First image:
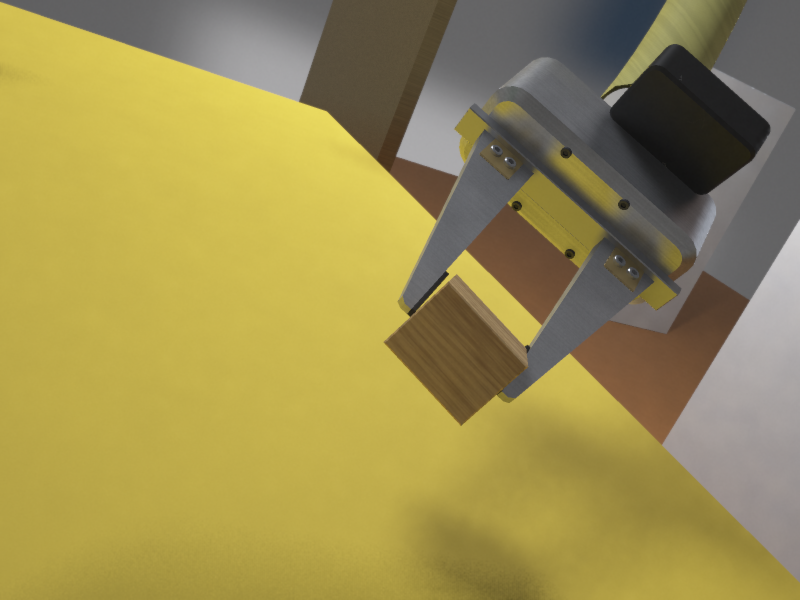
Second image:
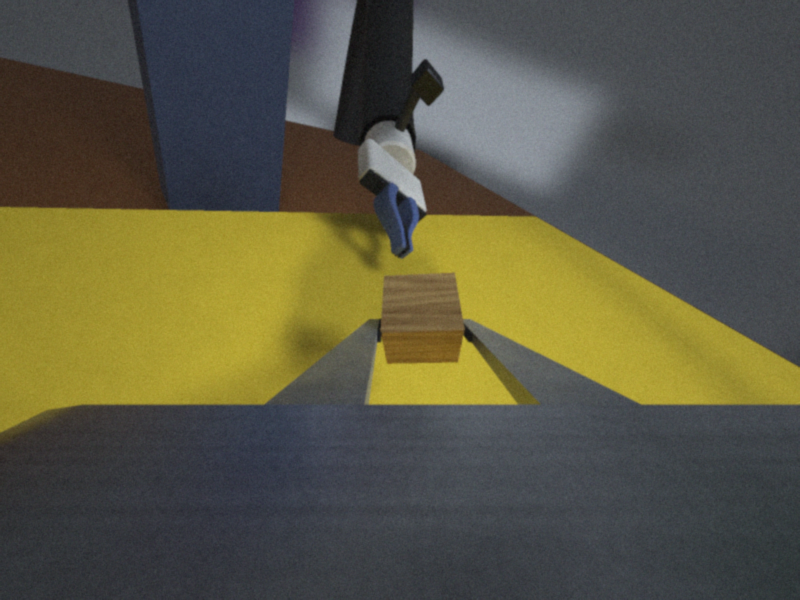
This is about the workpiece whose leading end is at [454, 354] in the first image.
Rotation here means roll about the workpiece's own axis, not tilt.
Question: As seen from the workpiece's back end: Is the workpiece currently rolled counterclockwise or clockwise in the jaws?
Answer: Counterclockwise
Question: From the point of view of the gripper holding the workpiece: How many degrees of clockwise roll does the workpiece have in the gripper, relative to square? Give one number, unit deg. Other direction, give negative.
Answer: -5
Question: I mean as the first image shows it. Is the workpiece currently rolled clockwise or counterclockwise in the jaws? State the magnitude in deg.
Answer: Clockwise, 5 degrees
